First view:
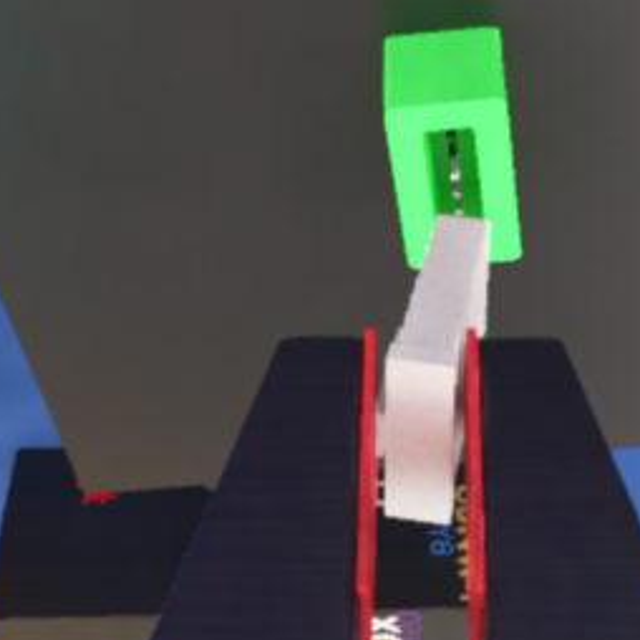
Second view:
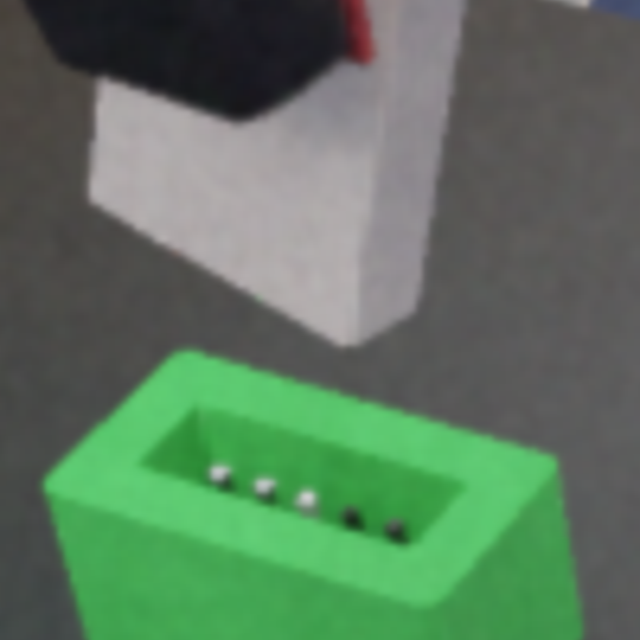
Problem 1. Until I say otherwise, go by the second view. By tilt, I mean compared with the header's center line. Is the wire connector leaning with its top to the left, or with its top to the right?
Top to the right
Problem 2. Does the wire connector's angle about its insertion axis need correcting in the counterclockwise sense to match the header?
Yes.
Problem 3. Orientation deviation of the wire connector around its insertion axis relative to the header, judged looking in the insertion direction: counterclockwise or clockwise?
clockwise
